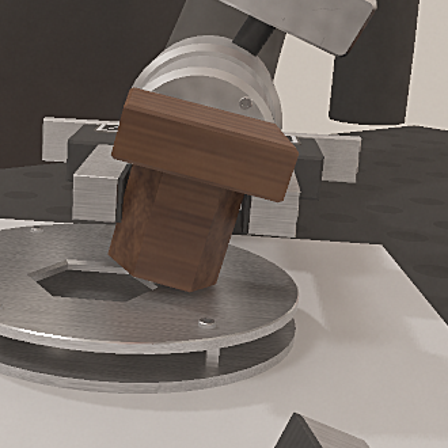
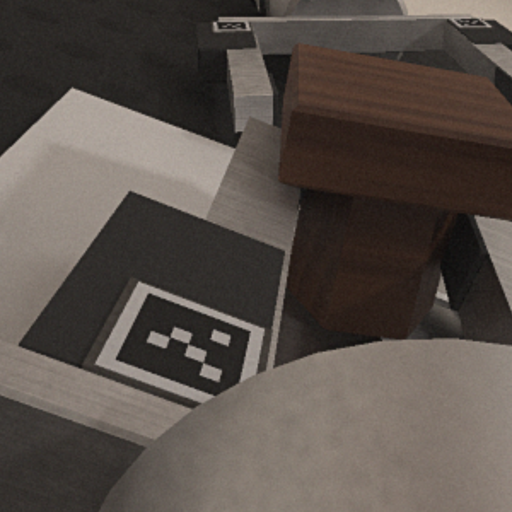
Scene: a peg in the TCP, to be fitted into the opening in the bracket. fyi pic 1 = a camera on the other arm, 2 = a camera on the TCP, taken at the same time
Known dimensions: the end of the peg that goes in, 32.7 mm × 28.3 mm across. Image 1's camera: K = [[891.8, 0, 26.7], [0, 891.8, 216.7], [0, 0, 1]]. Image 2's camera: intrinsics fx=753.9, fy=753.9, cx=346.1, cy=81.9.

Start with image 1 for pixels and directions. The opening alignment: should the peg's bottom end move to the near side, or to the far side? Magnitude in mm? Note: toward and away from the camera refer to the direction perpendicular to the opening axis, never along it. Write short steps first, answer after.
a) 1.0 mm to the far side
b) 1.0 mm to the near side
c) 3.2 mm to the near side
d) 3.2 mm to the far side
Image 1: bottom at (161, 269), opening at (94, 279)
Image 2: bottom at (359, 295), opening at (431, 326)
Let g be the gap along the axis, d the offset away from image 1's camera, and s the offset to the right in image 1
s ≈ 19.4 mm
In image 1 it looks 4.1 mm out along the axis: 0.95 g + 0.32 d - 0.01 s = 4.1
In image 2 it looks -1.9 mm out along the axis: 0.89 g - 0.41 d - 0.19 s = -1.9
Solving: g = 3.5 mm, d = 3.2 mm
Final answer: c

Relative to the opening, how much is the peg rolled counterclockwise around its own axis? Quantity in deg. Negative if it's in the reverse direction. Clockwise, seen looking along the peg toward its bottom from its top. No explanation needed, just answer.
0

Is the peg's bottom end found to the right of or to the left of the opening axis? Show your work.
Bottom at (161, 269), opening at (94, 279)
Gap along the axis ≈ 3.5 mm
Pushed straight in, it lands at (160, 280)
Its miss has a component of 66.5 px right
Scale that way ≈ 3.43 px/mm
Offset = 66.5 / 3.43 = 19.4 mm
Final answer: Right

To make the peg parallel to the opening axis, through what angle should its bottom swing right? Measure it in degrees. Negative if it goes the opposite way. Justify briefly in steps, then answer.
Bottom at (161, 269)
30 mm back along its center line: (190, 172)
If it were straight, that would be at (168, 168)
The difference has a component of 21.9 px right
At about 3.56 px/mm, that's 21.9 / 3.56 = 6.2 mm
Its top leans asin(6.2 / 30) = 12° that way, so its bottom points left
Final answer: 12
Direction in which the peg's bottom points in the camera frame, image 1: [-0.23, 0.93, 0.27]
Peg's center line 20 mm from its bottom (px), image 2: (379, 211)
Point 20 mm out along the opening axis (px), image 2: (469, 252)
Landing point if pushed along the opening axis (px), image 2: (353, 308)

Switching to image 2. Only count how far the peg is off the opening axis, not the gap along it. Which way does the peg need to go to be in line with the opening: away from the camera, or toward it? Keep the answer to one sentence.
It needs to go away from the camera.

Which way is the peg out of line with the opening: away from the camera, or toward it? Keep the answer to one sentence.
It is out of line toward the camera.
